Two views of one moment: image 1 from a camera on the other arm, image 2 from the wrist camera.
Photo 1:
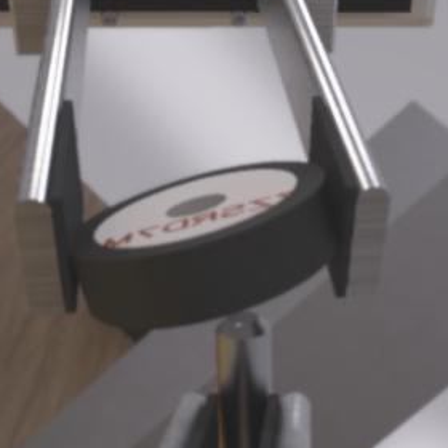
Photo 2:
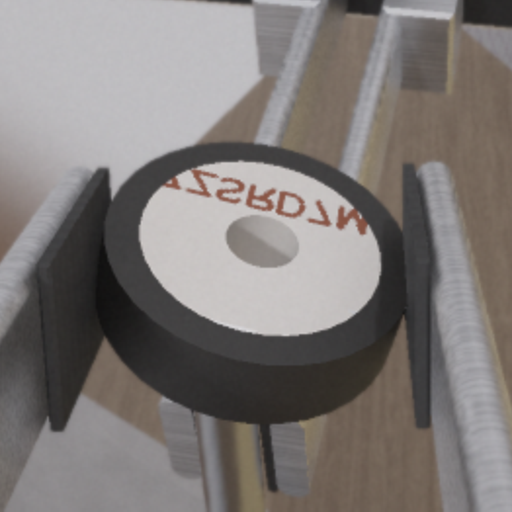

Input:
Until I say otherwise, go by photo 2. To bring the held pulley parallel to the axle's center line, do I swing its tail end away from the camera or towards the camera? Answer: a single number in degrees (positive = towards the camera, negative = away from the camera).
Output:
-3
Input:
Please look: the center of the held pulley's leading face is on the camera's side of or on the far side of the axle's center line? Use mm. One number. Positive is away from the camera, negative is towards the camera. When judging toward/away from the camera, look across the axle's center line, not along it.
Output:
+0.5
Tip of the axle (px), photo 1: [243, 316]
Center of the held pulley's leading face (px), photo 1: [216, 271]
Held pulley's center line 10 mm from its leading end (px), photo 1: [197, 211]
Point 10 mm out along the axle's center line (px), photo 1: [241, 257]
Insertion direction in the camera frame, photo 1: [-0.01, 0.94, 0.33]
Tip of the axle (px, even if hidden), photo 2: [219, 353]
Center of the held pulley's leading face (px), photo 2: [246, 301]
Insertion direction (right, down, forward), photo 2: [0.02, 0.87, 0.50]
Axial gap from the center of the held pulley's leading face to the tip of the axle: 8.4 mm
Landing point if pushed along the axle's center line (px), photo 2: [250, 346]
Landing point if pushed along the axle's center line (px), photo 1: [217, 321]
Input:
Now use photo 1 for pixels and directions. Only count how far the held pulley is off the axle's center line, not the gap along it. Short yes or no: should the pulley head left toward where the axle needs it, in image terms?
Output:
No
